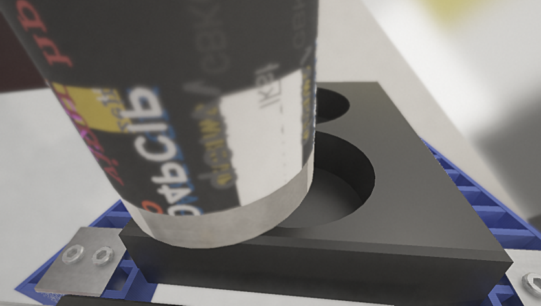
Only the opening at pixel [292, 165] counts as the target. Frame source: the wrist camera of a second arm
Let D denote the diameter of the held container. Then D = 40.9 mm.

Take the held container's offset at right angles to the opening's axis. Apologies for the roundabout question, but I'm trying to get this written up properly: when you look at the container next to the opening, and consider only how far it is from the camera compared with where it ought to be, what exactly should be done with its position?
Move it farther from the camera
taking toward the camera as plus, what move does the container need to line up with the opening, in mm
-8 mm
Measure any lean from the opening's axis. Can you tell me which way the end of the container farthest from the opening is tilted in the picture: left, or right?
Left
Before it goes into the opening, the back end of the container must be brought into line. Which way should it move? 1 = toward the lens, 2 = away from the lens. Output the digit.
2
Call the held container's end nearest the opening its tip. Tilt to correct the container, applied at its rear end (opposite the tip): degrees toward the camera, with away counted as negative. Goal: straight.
-3.9°
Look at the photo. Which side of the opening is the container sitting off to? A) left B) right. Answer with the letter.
A
